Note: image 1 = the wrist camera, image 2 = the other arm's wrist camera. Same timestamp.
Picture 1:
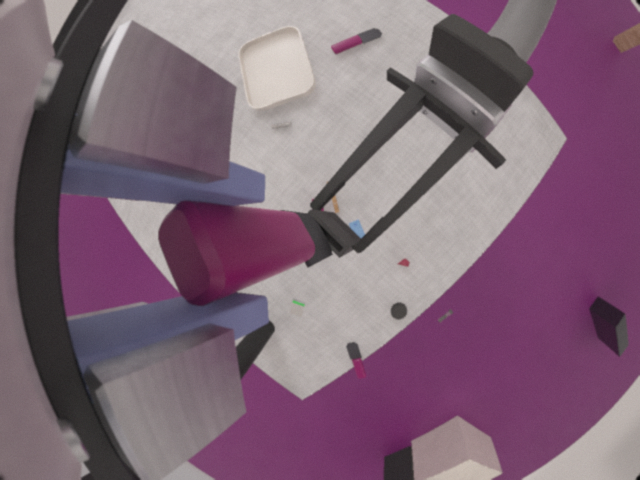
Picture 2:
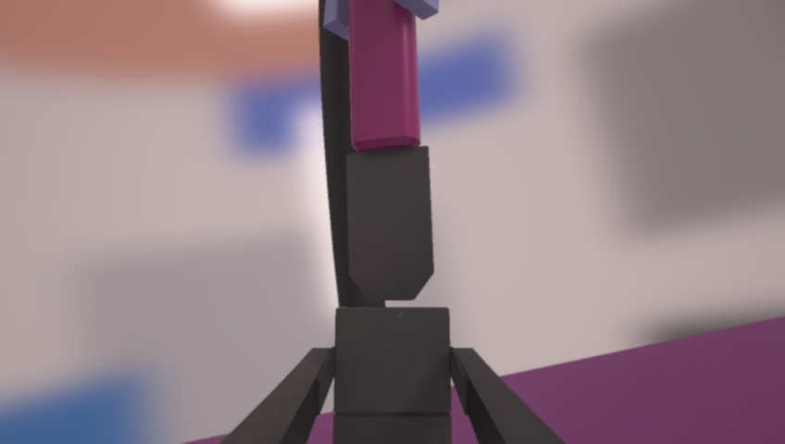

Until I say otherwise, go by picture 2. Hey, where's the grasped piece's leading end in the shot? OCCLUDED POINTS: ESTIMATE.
(391, 300)

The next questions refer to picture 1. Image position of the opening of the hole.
(324, 233)

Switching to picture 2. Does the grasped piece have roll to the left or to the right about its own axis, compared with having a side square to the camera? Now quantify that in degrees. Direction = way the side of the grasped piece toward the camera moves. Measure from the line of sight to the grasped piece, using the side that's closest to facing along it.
16 degrees left

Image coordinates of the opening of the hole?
(392, 307)

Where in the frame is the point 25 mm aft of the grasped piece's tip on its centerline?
(389, 218)

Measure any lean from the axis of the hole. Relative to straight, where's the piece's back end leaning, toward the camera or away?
It's leaning toward the camera.

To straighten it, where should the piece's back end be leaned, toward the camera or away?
It should be leaned away from the camera.

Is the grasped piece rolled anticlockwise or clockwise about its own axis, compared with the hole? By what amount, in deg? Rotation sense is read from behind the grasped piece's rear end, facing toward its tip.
16 degrees clockwise

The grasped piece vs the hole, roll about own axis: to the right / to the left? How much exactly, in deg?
16 degrees left

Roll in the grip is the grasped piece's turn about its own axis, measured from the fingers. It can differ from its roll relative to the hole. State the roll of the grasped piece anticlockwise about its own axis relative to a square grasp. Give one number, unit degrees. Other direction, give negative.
+29

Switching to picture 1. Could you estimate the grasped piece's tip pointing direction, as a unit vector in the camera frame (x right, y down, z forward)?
[0.27, -0.06, 0.96]

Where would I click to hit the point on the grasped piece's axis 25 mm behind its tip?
(310, 236)

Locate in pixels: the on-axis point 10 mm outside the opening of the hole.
(319, 234)

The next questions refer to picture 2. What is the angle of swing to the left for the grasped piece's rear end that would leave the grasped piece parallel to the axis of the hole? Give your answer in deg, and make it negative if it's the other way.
-2

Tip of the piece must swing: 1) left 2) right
1

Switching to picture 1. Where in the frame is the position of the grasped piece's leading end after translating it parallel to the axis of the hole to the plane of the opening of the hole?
(324, 234)

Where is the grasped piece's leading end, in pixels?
(323, 234)

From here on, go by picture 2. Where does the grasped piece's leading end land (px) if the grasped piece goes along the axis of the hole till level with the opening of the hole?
(391, 307)

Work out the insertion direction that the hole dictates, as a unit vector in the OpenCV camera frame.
[0.00, 0.99, -0.16]
